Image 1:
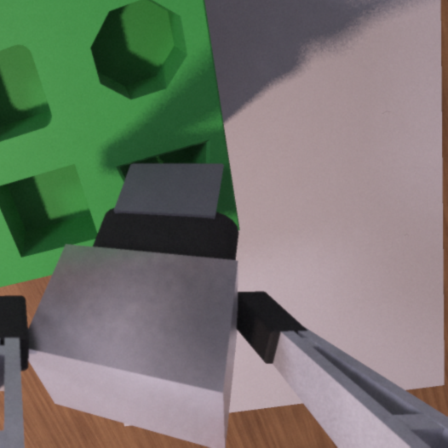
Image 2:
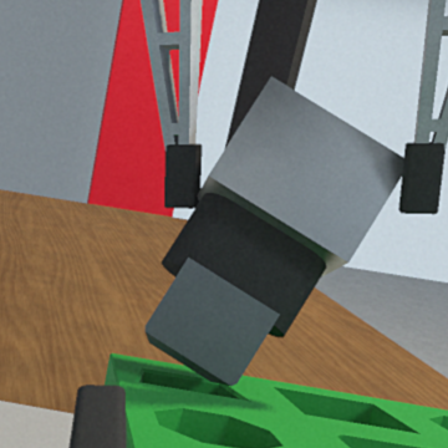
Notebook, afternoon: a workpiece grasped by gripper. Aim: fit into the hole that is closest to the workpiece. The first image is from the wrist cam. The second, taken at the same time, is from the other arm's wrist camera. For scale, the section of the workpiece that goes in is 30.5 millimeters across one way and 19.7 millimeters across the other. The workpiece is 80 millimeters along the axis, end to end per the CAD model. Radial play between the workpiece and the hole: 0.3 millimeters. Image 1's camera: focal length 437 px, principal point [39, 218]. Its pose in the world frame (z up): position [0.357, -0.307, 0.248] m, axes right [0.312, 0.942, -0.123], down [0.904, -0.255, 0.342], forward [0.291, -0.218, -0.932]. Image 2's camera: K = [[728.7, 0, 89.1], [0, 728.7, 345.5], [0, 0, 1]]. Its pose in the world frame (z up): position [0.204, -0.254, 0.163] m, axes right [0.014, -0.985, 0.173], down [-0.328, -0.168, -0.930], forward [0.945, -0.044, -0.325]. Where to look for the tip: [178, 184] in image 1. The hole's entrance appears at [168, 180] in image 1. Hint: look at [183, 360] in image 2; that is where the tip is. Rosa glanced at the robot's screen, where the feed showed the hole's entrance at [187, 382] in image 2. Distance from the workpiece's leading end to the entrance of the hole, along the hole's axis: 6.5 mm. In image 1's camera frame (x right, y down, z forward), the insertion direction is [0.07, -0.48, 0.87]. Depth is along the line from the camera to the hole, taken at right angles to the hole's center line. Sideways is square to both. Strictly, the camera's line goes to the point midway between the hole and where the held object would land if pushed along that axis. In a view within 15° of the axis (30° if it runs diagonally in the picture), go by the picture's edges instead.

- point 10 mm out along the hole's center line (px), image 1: [173, 192]
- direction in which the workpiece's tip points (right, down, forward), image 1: [0.36, -0.71, 0.61]
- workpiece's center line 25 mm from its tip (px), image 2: [228, 289]
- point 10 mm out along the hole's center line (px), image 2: [193, 350]
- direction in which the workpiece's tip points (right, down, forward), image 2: [-0.54, 0.84, -0.07]
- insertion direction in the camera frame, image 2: [-0.17, 0.97, 0.17]
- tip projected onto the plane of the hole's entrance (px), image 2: [179, 381]
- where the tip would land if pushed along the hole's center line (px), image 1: [174, 176]

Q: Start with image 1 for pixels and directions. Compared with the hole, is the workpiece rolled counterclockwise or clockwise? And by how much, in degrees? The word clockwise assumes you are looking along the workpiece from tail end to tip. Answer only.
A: 6° clockwise

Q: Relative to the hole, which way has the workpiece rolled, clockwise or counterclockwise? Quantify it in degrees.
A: 6° clockwise

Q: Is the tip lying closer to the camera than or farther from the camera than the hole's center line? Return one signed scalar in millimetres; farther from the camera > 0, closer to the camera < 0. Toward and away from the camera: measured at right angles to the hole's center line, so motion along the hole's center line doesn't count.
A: -0.3

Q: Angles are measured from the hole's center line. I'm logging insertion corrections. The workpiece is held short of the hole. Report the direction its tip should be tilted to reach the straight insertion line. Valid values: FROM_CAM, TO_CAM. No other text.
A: FROM_CAM

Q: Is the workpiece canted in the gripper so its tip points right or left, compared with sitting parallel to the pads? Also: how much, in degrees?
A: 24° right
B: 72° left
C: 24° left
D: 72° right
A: A

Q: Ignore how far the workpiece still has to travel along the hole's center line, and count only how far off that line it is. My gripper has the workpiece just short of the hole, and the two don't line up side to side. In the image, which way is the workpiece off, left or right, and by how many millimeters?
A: Right, 2.6 mm

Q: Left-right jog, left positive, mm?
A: 2.6 mm

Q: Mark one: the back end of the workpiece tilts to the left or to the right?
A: left

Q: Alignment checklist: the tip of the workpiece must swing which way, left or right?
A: left

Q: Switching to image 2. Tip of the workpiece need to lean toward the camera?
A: No

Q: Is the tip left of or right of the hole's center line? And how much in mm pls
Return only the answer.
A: 2.3 mm left
